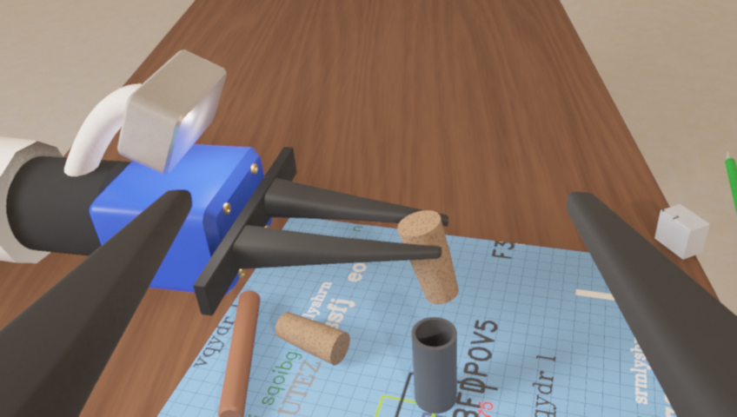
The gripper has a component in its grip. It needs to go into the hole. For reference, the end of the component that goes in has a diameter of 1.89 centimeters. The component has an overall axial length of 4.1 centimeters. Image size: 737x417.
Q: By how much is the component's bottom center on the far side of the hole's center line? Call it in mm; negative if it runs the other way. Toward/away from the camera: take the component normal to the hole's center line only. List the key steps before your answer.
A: Bottom at x=442, y=293, hole at x=434, y=332
Gap along the axis ≈ 27.3 mm
Pushed straight in, it lands at x=442, y=333
Its miss has a component of 1.0 px closer to the camera
Scale that way ≈ 1.44 px/mm
Offset = 1.0 / 1.44 = 0.7 mm
So: -0.7
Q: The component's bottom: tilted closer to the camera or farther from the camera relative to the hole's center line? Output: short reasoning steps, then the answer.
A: Bottom at x=442, y=293
30 mm back along its center line: x=425, y=243
If it were straight, that would be at x=441, y=243
The difference has a component of 2.2 px farther from the camera
At about 1.35 px/mm, that's 2.2 / 1.35 = 1.6 mm
Its upper end leans asin(1.6 / 30) = 3° that way, so its bottom points closer to the camera
So: closer
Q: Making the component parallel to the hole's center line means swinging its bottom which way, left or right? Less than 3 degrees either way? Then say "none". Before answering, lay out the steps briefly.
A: Bottom at x=442, y=293
30 mm back along its center line: x=425, y=243
If it were straight, that would be at x=441, y=243
The difference has a component of 16.2 px left
At about 2.21 px/mm, that's 16.2 / 2.21 = 7.3 mm
Its upper end leans asin(7.3 / 30) = 14° that way, so its bottom points right
So: left
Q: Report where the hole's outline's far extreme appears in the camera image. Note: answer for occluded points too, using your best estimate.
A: x=434, y=319
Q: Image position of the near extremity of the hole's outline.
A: x=434, y=346
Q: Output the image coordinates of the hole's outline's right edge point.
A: x=453, y=332
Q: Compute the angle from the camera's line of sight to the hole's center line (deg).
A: 45
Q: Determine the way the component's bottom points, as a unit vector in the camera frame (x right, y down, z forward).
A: [0.31, 0.82, 0.48]
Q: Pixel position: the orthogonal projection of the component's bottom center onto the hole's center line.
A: x=433, y=292
